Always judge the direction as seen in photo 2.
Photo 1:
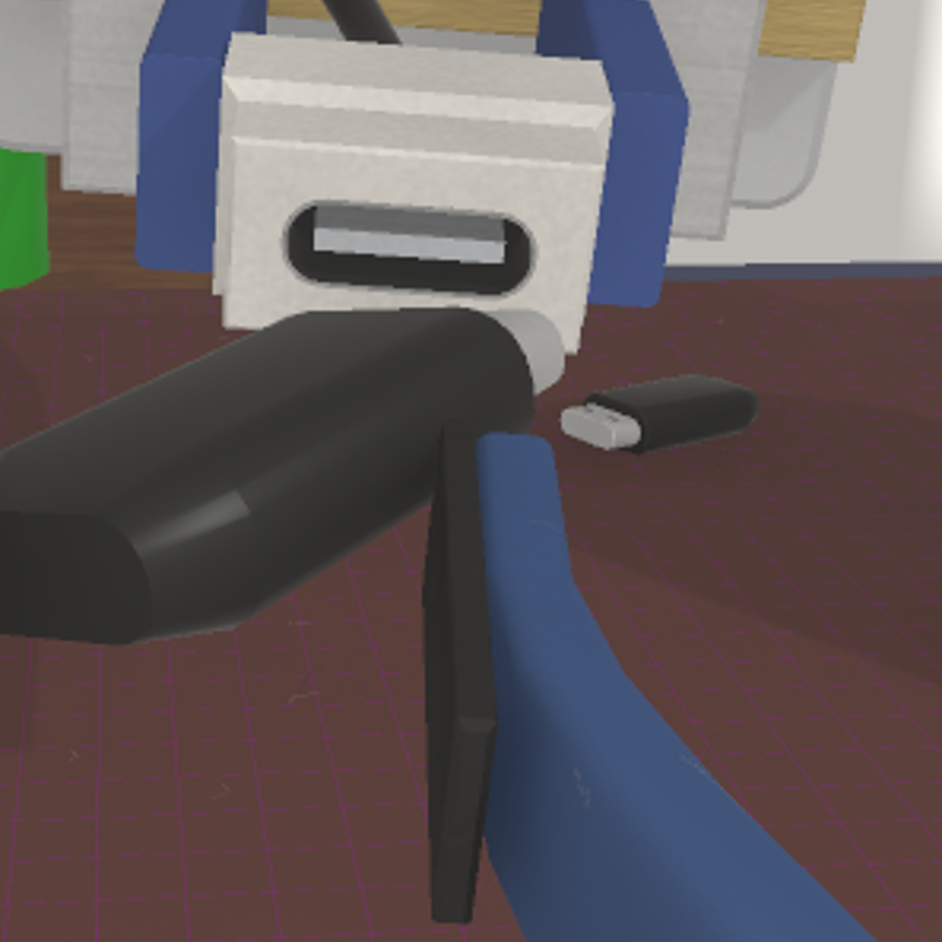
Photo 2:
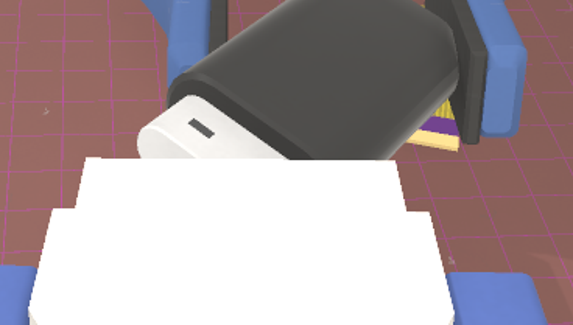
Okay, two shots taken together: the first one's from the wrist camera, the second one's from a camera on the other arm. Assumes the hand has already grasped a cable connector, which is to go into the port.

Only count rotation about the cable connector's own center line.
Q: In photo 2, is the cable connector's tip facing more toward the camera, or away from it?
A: Toward
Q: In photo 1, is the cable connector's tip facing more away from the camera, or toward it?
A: Away
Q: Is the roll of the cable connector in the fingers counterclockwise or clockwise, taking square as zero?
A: Clockwise
